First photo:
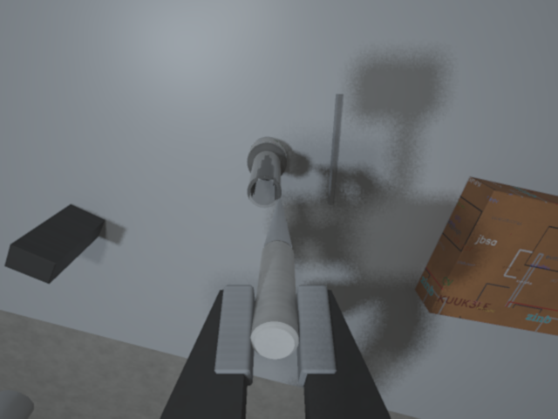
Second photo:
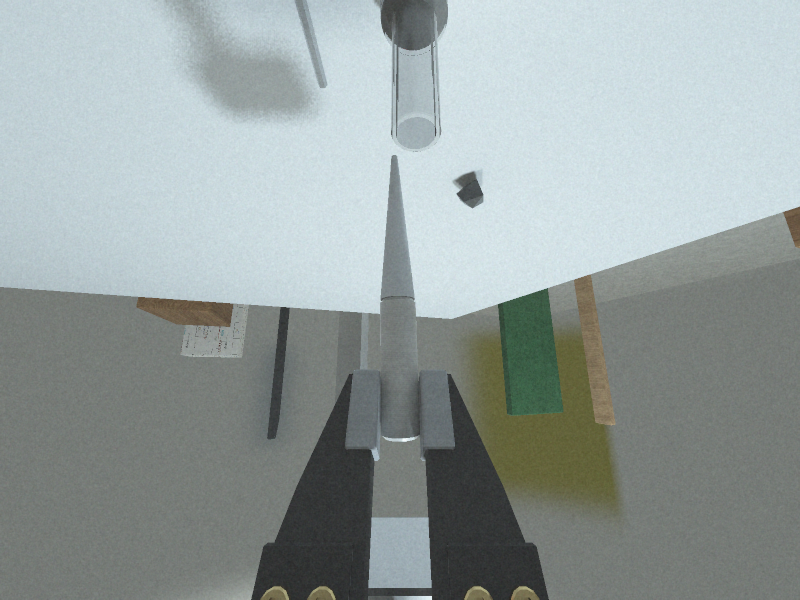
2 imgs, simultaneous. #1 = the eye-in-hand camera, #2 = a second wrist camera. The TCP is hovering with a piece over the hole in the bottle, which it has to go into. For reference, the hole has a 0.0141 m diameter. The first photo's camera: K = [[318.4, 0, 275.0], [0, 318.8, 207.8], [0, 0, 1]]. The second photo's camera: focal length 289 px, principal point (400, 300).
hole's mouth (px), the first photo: (264, 192)
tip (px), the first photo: (279, 200)
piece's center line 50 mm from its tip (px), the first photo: (277, 254)
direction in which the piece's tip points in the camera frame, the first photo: [0.02, -0.38, 0.93]
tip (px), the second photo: (394, 157)
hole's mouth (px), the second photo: (416, 134)
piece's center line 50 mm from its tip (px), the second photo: (397, 300)
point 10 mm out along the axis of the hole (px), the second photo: (416, 158)
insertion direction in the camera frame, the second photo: [0.00, -0.97, 0.24]
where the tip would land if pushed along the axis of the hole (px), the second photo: (394, 133)
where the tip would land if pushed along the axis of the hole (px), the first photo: (279, 193)

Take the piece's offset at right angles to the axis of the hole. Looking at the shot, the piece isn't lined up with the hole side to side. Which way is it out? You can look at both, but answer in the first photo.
Right

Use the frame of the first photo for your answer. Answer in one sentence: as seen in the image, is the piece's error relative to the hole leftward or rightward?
Its error is rightward.

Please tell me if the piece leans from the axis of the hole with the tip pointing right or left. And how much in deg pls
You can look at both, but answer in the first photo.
right, 1 degree

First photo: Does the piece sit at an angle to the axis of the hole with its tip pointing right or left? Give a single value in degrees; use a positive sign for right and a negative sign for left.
1

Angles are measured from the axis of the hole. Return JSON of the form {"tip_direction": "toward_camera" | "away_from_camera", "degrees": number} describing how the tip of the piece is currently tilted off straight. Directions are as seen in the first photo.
{"tip_direction": "away_from_camera", "degrees": 2}

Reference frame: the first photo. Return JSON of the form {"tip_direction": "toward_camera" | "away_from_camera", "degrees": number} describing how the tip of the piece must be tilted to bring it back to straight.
{"tip_direction": "toward_camera", "degrees": 2}

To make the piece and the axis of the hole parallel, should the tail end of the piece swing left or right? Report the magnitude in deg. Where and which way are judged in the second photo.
left, 1 degree
